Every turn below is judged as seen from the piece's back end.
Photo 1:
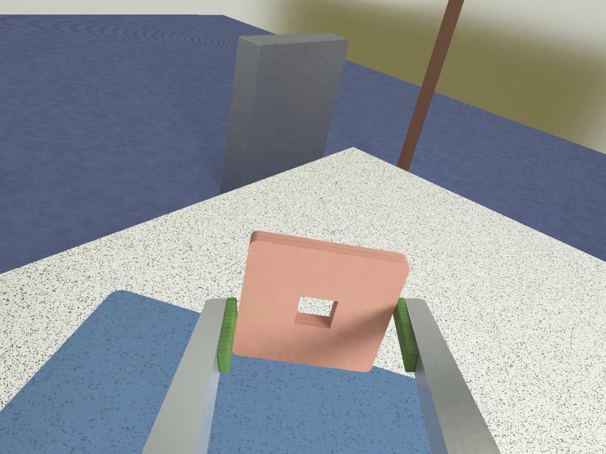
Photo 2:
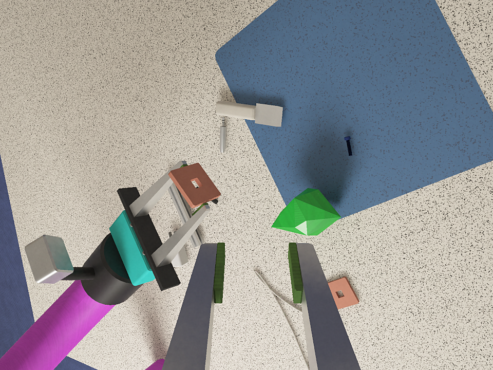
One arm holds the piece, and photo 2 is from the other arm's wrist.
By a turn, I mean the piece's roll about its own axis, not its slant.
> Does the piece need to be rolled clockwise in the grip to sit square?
No
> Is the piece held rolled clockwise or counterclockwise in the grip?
Clockwise
